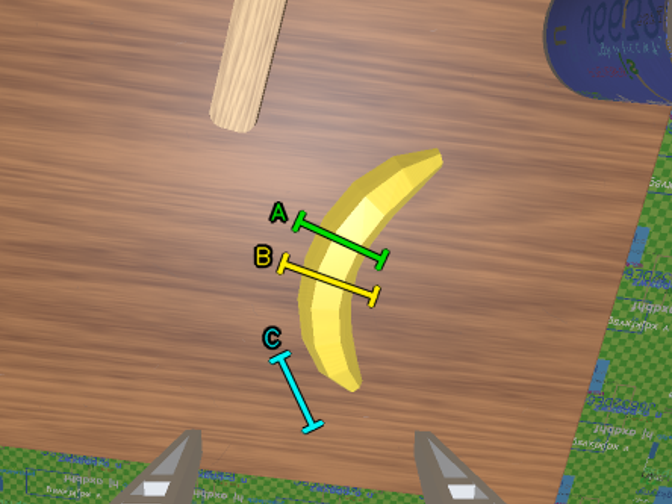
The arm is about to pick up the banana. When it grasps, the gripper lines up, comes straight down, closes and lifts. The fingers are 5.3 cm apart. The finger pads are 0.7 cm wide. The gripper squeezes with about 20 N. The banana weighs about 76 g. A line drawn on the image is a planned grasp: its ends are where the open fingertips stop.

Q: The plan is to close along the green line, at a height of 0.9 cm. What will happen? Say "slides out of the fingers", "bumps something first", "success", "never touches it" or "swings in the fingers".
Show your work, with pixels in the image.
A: Open fingertips: (298, 221) and (382, 259)
Way in: clear.
The fingers overlap it by 1.8 cm from their tips.
Width at the pads: 3.0 cm
Once gripped, the pads press on it head-on.
Weight: about 76 g
Center of mass: (346, 268), 1.6 cm horizontally from the middle of where it's gripped
The pads can hold that.
Answer: success
